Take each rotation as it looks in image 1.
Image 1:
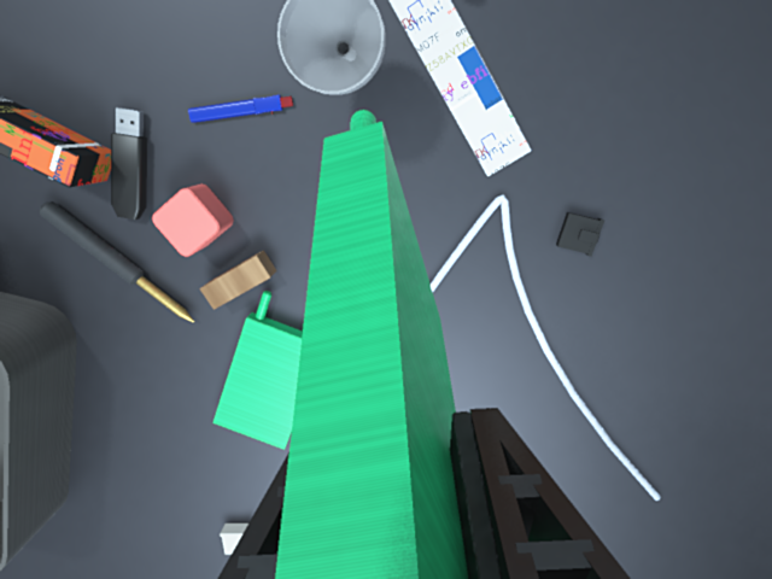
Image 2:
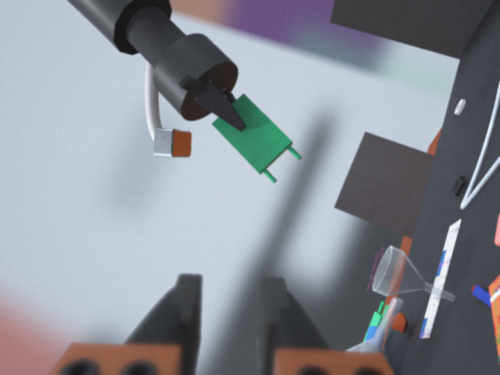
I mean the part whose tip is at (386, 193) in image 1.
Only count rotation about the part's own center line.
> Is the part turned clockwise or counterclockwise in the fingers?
counterclockwise
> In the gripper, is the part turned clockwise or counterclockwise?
counterclockwise
